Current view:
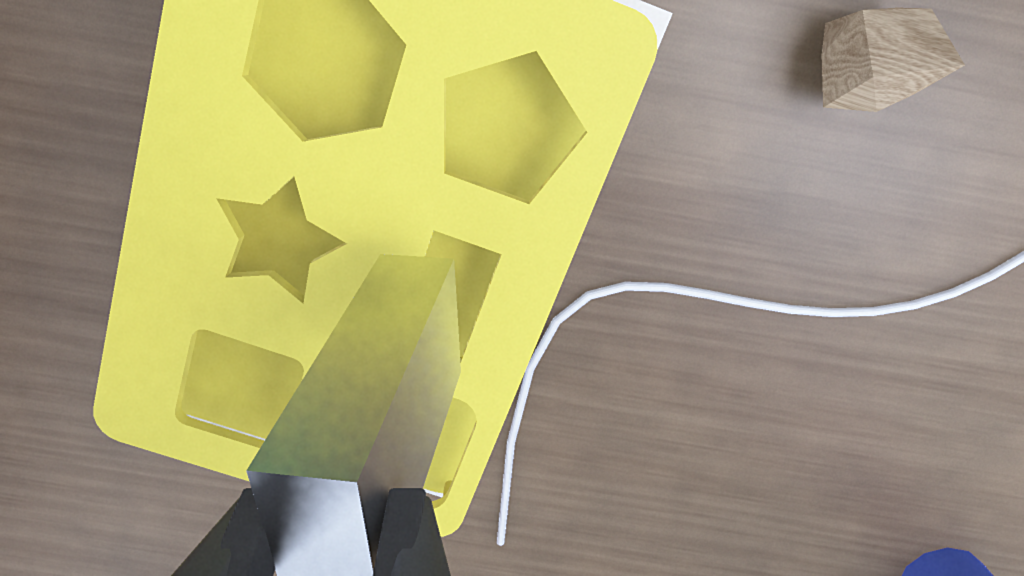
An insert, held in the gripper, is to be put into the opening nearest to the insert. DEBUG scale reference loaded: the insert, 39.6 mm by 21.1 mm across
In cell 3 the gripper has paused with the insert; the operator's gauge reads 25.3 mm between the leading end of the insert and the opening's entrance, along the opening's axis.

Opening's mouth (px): (447, 299)
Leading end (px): (422, 315)
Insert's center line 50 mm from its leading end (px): (369, 434)
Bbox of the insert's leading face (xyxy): [380, 254, 461, 371]
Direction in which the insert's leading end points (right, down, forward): [0.15, -0.53, 0.83]
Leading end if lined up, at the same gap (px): (438, 330)
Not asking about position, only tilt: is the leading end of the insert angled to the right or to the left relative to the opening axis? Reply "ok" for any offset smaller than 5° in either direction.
ok
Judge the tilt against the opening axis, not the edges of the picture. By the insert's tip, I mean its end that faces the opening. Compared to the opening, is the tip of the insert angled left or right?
Right.
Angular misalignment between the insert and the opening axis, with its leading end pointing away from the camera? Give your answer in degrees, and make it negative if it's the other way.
-13
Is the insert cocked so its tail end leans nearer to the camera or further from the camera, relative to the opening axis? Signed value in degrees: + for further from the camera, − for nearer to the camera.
+13
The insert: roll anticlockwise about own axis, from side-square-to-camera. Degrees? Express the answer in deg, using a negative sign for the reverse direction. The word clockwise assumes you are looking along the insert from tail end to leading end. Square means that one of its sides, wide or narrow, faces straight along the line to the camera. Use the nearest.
+24
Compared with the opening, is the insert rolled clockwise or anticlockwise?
Anticlockwise
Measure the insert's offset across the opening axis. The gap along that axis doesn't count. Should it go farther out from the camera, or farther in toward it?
Farther out from the camera, 3 mm.
